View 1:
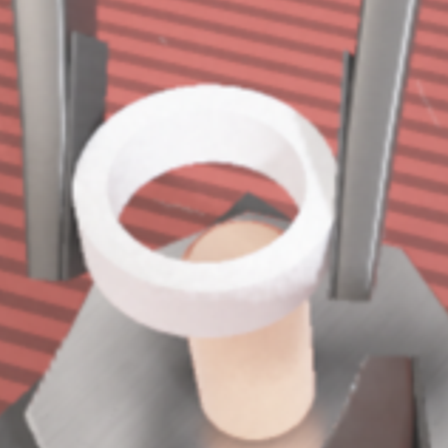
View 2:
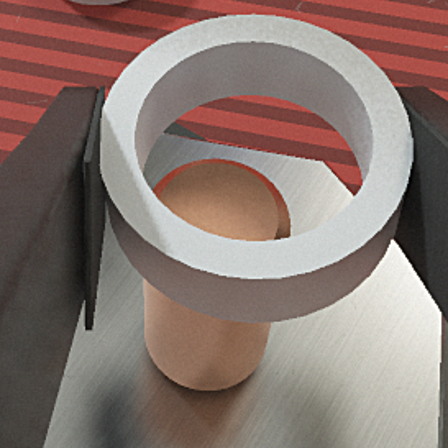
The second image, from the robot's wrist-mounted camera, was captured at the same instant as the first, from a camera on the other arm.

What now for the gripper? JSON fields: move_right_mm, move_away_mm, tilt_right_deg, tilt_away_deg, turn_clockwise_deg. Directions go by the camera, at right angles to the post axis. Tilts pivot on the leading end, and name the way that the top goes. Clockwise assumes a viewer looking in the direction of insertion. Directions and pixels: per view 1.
{"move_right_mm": 4.2, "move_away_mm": -1.0, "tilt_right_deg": -3, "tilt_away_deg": 1, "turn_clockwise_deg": 0}
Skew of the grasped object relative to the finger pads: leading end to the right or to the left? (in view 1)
Left
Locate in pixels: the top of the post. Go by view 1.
[241, 264]
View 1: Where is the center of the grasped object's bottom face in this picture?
[210, 233]
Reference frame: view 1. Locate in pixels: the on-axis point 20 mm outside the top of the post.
[231, 188]
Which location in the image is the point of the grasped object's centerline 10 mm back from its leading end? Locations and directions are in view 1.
[208, 194]
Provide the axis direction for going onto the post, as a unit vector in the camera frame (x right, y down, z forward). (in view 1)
[-0.01, 0.58, 0.82]
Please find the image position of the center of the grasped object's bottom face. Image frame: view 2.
[251, 185]
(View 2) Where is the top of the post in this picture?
[217, 214]
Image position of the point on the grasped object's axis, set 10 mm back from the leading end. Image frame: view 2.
[252, 146]
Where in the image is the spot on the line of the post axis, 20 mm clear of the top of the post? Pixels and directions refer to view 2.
[225, 139]
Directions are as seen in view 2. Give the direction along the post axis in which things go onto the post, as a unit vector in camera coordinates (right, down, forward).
[0.00, 0.63, 0.78]
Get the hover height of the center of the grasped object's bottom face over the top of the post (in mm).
8.2 mm
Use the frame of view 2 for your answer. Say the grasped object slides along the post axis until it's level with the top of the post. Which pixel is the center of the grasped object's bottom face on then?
[247, 214]
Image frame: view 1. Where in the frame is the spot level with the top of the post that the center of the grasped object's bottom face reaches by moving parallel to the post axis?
[215, 262]
